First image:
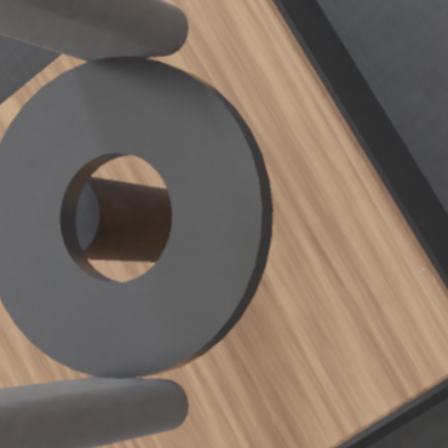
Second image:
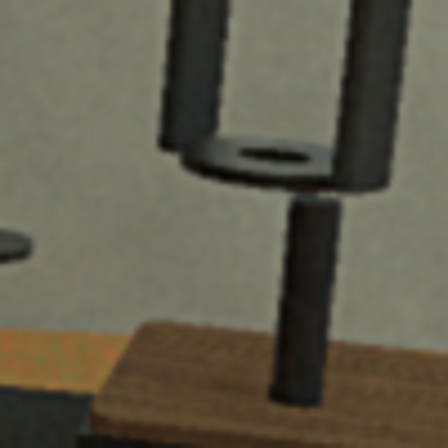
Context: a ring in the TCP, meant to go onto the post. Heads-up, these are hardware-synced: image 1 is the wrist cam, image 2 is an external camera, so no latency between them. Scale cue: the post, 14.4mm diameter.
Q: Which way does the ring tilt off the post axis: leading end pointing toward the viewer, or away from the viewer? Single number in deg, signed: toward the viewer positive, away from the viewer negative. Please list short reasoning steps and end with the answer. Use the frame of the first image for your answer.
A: If it were straight, the ring would be seen about 31° from end-on
It's seen about 31° from end-on
Its back end leans 31 - 31 = 0°
So: 0

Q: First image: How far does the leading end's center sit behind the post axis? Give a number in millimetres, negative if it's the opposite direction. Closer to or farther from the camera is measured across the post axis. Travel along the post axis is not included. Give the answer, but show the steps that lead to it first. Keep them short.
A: The first image: leading end at (129, 219), post at (62, 215)
The second image: leading end at (272, 171), post at (316, 199)
Let g be the gap along the axis, d the offset away from the first image's camera, and s the offset downward in the first image
s ≈ -0.5 mm
In the first image it looks -10.1 mm out along the axis: 0.56 g + 0.83 d = -10.1
In the second image it looks 5.8 mm out along the axis: 0.98 g + 0.15 d + 0.13 s = 5.8
Solving: g = 8.8 mm, d = -18.1 mm
So: -18.1
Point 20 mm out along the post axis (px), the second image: (324, 123)
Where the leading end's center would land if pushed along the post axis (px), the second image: (269, 205)
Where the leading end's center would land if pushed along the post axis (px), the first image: (158, 222)

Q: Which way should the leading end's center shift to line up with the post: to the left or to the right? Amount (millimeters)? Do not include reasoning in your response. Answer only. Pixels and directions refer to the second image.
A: Right, 11.9 mm

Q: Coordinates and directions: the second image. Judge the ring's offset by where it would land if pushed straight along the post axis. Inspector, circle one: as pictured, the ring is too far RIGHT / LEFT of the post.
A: Left
